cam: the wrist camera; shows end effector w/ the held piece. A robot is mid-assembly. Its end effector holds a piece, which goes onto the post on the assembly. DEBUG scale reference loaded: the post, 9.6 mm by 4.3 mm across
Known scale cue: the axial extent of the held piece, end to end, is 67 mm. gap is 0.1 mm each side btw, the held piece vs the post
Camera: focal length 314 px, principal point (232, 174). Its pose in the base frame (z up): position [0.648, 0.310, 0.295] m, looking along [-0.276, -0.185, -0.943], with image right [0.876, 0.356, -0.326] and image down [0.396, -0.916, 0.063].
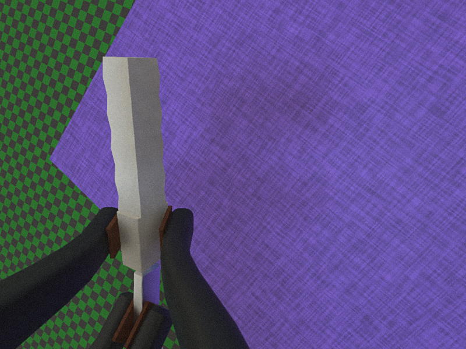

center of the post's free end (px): (147, 266)
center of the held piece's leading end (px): (147, 258)
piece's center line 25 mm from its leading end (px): (142, 193)
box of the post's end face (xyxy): [135, 260, 158, 272]
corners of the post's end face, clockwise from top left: (135, 269), (152, 260), (158, 262), (142, 272)
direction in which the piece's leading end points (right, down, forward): [-0.03, 0.93, 0.36]

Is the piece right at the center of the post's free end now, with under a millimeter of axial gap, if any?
no
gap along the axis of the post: 4 mm
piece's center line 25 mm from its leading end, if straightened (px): (148, 190)
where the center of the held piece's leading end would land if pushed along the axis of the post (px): (147, 268)

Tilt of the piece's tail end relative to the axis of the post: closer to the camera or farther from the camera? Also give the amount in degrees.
5° closer

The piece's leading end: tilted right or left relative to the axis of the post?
right

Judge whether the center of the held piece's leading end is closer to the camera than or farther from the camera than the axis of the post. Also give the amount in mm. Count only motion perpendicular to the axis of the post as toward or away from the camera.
2 mm closer

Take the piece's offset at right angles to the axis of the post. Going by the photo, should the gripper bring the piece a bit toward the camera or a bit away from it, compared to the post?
A bit away from the camera, 2 mm.

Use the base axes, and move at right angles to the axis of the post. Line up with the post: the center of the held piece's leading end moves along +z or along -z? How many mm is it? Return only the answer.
1 mm -z

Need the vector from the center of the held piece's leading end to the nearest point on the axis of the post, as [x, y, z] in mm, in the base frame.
[-0.8, 0.0, -1.4]

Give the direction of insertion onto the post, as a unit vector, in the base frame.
[0.24, -0.96, -0.15]

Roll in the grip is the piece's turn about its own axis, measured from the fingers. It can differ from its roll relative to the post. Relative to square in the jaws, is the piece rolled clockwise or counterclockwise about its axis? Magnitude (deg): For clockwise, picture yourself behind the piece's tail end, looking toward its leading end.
31° clockwise
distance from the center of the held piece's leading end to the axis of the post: 2 mm
